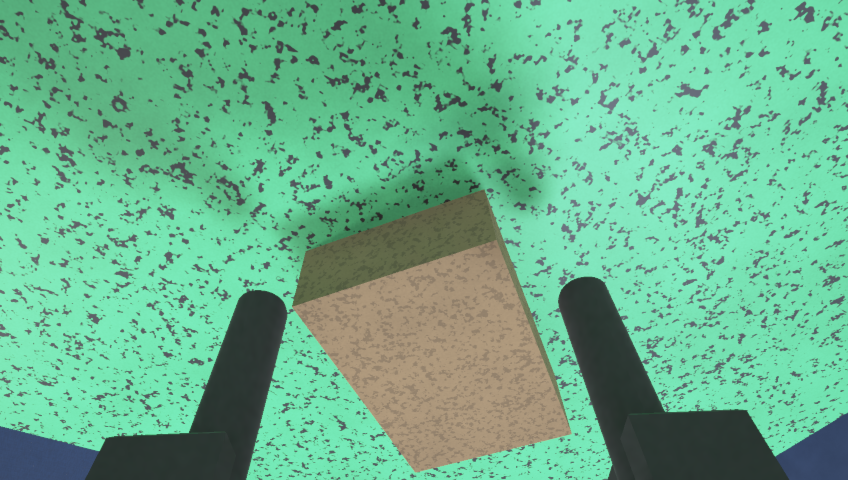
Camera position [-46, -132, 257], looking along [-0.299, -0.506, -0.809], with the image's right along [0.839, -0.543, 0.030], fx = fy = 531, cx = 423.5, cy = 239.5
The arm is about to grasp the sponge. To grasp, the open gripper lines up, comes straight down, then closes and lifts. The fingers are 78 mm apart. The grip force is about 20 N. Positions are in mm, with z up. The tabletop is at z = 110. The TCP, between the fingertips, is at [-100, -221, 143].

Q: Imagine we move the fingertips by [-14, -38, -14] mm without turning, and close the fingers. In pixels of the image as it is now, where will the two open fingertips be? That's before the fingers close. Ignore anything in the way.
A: [336, 360] and [555, 350]

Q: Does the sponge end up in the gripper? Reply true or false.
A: true
